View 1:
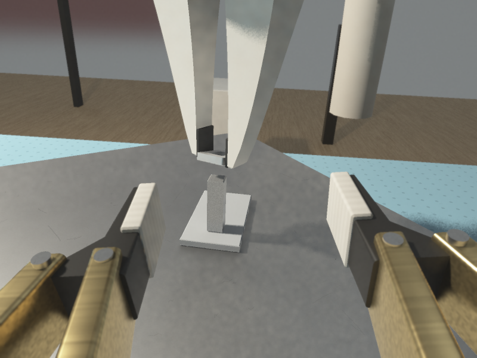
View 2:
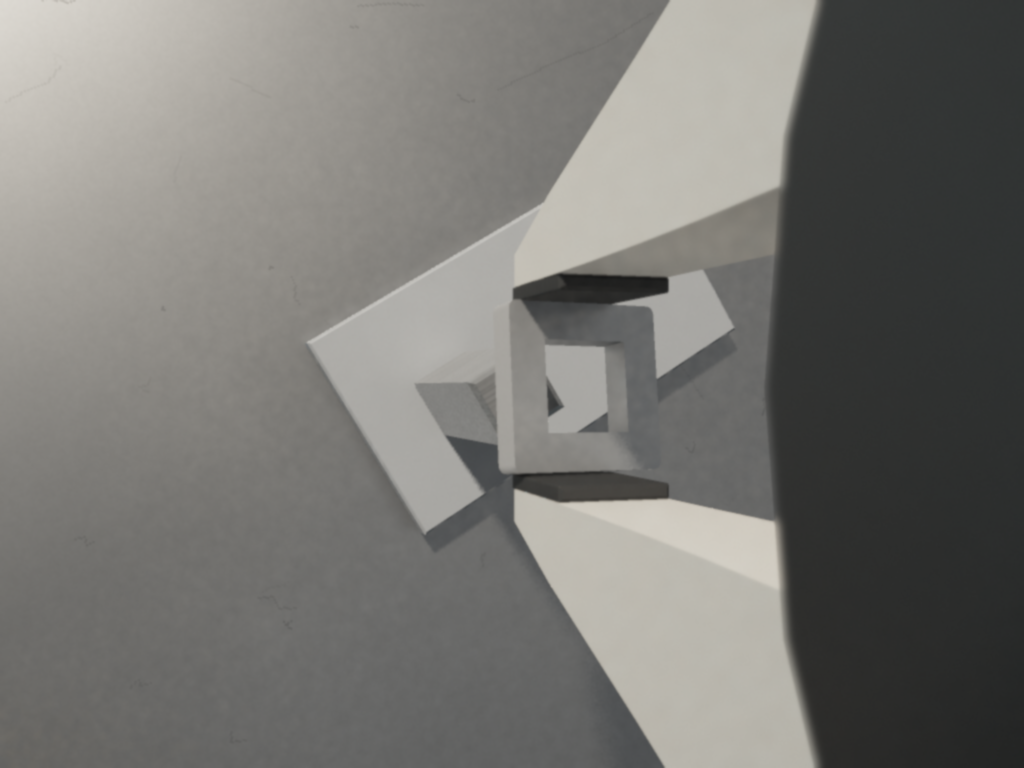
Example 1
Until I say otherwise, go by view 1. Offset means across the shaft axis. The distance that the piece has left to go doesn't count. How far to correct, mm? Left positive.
2.0 mm
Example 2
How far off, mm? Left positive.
-2.0 mm
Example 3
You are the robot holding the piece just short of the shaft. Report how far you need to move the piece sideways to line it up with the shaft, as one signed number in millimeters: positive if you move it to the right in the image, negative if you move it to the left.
-2.0 mm
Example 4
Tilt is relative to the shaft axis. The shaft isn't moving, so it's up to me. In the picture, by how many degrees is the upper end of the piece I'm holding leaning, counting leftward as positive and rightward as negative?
-2°
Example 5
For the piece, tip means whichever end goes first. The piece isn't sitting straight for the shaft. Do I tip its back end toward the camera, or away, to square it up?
Toward
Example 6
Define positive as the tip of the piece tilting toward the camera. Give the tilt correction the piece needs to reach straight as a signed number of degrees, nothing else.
-11
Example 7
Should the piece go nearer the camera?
Yes
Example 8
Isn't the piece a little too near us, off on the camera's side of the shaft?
No
